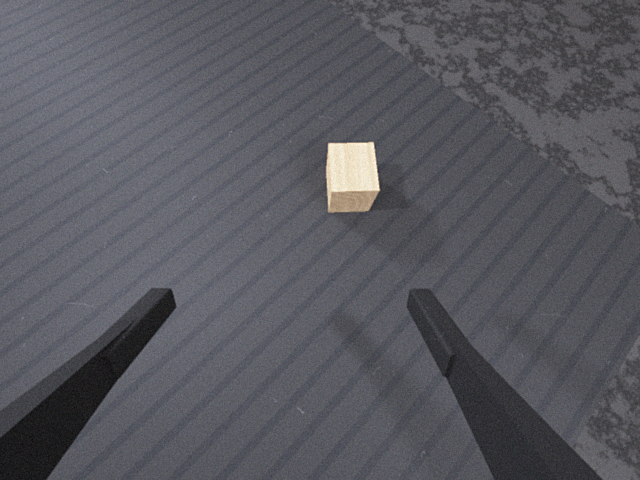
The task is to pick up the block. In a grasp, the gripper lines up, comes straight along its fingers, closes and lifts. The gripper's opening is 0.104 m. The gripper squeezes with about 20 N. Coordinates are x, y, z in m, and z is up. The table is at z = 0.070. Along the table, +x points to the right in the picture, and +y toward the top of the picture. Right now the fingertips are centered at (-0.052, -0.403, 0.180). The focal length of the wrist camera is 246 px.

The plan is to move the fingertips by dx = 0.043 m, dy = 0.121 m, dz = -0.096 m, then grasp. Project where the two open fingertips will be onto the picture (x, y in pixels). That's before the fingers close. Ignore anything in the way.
(296, 175) and (403, 176)

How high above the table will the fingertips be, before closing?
0.014 m

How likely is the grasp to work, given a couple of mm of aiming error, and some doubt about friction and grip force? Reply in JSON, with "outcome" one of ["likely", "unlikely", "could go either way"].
{"outcome": "likely"}

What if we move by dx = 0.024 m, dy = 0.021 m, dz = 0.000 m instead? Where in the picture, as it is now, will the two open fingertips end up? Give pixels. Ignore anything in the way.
(233, 251) and (452, 252)

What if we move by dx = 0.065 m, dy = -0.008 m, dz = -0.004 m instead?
(321, 316) and (545, 315)
